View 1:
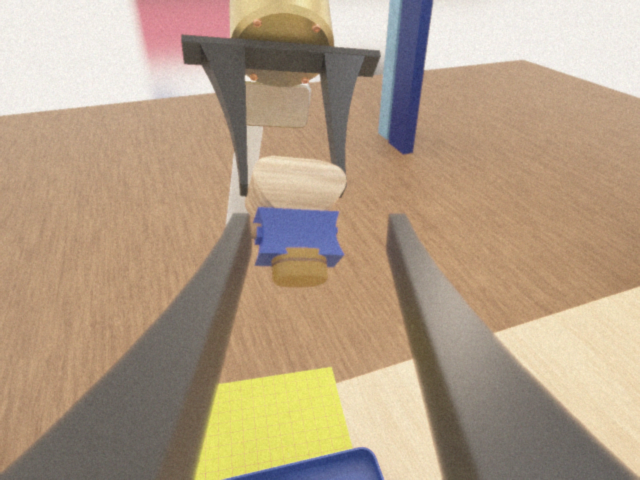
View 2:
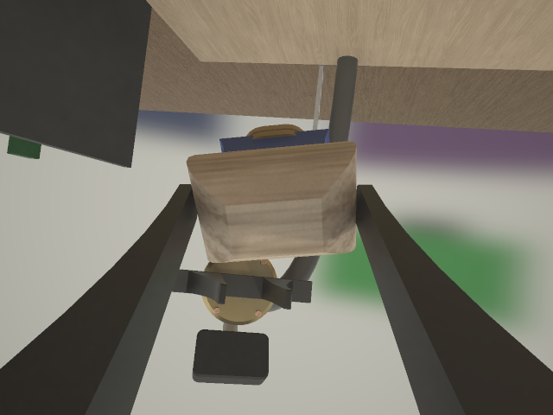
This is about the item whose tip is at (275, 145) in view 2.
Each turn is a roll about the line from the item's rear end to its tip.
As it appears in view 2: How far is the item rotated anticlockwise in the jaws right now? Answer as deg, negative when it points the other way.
+5

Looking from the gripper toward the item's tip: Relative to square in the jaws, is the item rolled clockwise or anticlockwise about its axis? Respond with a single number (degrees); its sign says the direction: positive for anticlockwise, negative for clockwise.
+5
